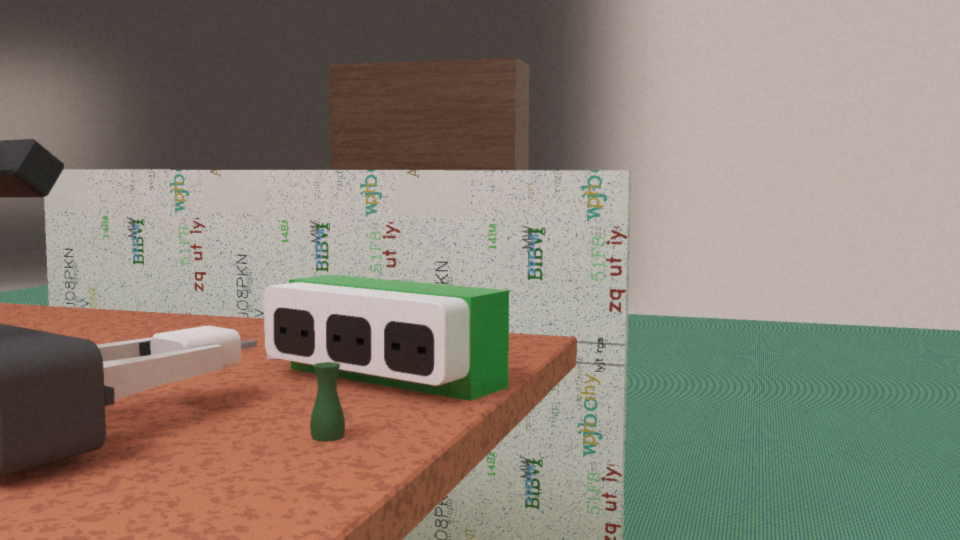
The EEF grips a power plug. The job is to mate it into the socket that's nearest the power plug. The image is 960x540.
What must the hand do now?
It's lined up and straight, so push it straight in.
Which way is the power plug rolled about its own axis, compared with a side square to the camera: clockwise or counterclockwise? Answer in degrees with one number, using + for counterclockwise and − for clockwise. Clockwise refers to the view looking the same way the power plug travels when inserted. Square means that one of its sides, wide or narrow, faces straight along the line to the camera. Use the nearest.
-13
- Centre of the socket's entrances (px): (293, 332)
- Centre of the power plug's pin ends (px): (243, 341)
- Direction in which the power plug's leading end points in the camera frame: [0.59, -0.08, 0.81]
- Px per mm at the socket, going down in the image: 1.4
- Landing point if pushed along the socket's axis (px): (293, 332)
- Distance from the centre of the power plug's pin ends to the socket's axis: 0.1 mm
